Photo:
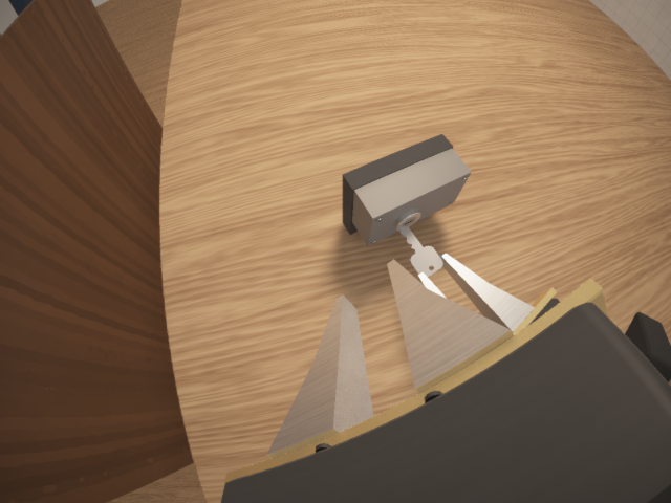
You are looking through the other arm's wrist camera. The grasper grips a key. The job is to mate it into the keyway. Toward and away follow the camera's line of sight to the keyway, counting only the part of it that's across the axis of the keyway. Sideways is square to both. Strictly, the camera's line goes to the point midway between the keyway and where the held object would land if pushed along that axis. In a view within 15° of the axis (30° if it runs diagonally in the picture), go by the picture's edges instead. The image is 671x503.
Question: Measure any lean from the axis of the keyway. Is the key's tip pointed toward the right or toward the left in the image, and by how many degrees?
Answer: Toward the left, 3°
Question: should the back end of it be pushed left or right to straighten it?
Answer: left
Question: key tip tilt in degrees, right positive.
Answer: -3
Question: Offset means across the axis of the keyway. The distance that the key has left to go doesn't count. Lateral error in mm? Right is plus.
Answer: -7.4 mm
